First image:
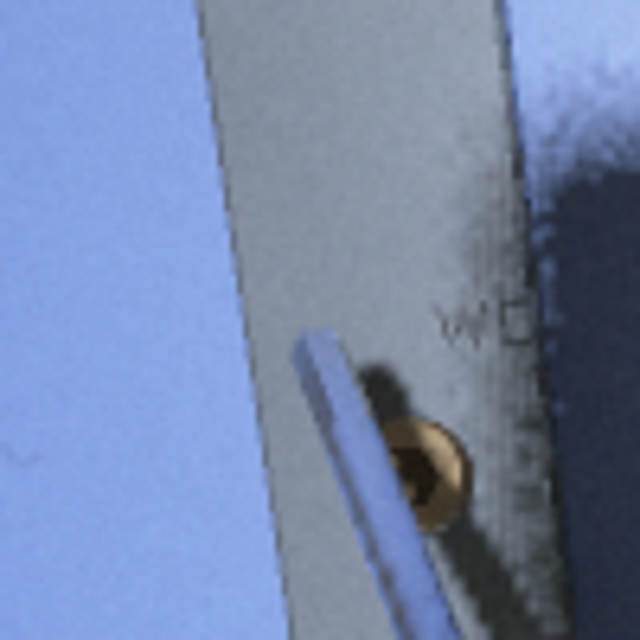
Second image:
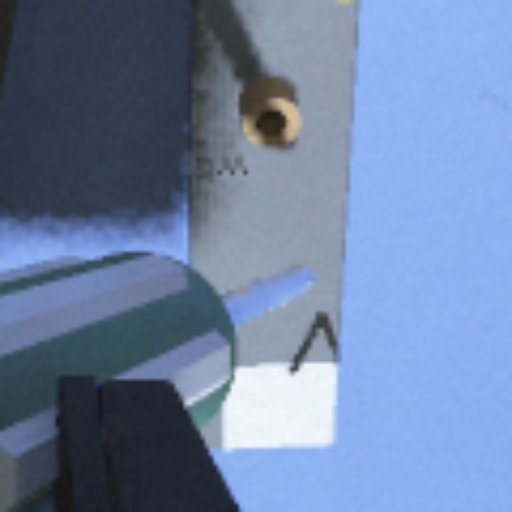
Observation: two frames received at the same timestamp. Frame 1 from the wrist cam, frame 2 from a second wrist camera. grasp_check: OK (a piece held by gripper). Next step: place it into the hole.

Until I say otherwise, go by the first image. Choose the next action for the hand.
Swing the piece's rear end 18.4 deg left and 28.0 deg up in the image, pivoting on its tip. Roll it 3.5 deg counterclockwise, as seen from its rear end. Move the piece 0.8 mm right and 6.8 mm down in the image. Then slide it straight in.
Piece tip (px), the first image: (318, 352)
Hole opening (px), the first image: (409, 476)
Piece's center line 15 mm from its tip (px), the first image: (372, 491)
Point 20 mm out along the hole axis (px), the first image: (350, 481)
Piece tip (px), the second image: (299, 278)
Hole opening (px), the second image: (271, 123)
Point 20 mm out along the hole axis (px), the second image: (295, 216)
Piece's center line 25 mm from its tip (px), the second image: (260, 296)
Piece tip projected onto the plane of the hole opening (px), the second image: (273, 173)
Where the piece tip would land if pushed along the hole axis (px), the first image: (387, 357)
